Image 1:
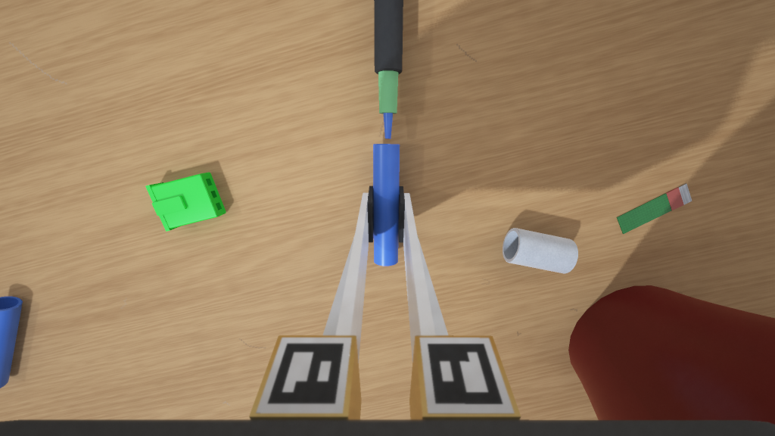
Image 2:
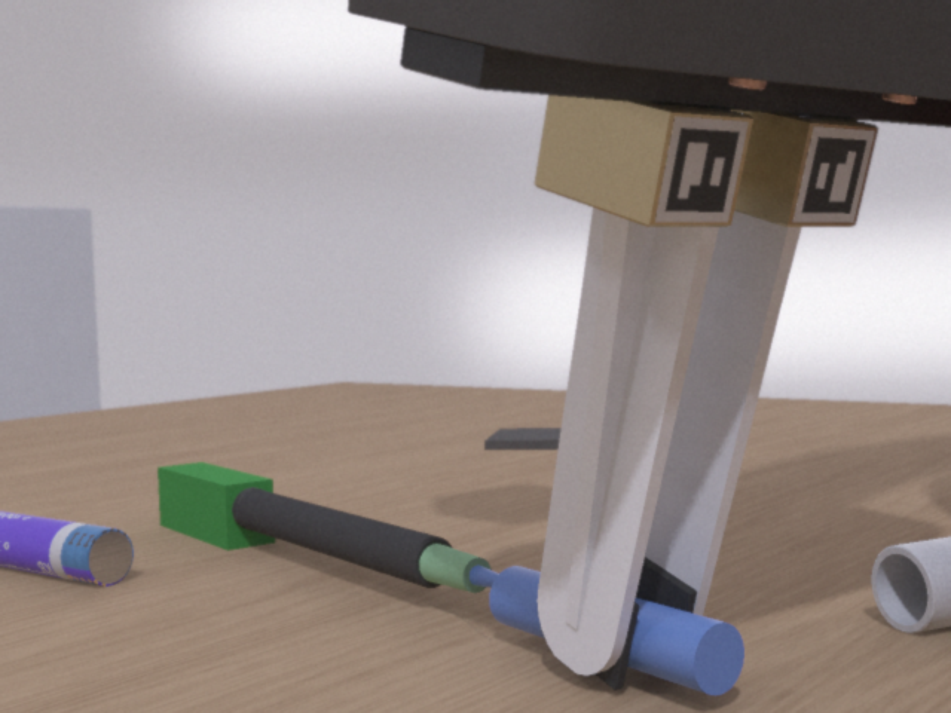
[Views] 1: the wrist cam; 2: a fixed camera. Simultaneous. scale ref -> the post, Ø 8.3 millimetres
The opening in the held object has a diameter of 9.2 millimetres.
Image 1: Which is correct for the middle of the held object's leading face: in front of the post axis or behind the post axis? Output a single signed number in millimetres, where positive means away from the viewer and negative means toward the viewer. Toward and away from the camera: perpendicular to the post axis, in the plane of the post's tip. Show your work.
Image 1: leading end at [386, 144], post at [387, 138]
Image 2: leading end at [512, 595], post at [507, 584]
Let g be the gap along the axis, d the offset away from image 1's camera, and s the offset to the right in image 1
s ≈ -0.7 mm
In image 1 it looks 2.3 mm out along the axis: 1.0 g + 0.01 d = 2.3
In image 2 it looks 1.9 mm across the axis (down is positive): 0.92 d - 0.38 s = 1.9
Solving: g = 2.3 mm, d = 1.8 mm
So: 1.8
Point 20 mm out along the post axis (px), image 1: [387, 184]
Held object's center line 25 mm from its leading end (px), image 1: [386, 199]
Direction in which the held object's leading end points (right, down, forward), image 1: [0.00, -0.97, -0.25]
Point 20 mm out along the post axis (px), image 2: [572, 603]
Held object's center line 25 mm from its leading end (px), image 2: [595, 620]
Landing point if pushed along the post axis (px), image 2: [505, 593]
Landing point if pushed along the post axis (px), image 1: [386, 138]

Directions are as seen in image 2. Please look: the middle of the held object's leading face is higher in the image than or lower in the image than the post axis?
Lower
